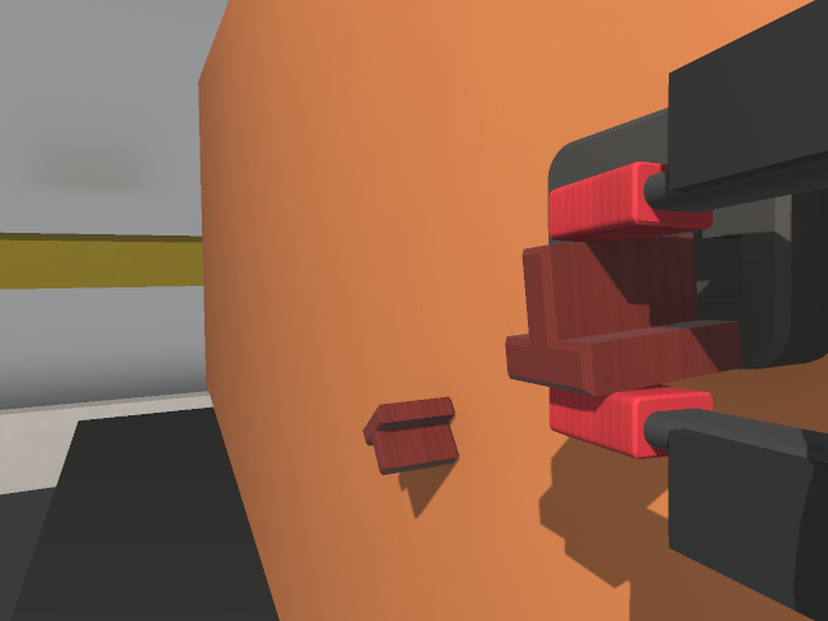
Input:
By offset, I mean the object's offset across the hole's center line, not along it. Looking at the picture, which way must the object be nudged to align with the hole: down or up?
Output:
Up
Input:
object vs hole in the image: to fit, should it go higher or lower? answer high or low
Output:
high
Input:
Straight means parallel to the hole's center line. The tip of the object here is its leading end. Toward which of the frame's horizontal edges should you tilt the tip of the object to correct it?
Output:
Toward the bottom edge
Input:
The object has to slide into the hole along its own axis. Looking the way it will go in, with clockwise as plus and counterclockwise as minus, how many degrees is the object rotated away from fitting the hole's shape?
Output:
-2°
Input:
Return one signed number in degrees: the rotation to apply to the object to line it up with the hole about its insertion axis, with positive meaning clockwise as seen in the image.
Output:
2
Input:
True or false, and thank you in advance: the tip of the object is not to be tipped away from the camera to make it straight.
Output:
False
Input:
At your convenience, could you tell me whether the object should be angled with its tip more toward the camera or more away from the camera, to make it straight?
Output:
Away
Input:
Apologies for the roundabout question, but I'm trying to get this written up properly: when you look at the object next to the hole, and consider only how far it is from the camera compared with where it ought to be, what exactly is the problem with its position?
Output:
It's too close to the camera
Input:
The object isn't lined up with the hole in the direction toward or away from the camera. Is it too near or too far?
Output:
Too near
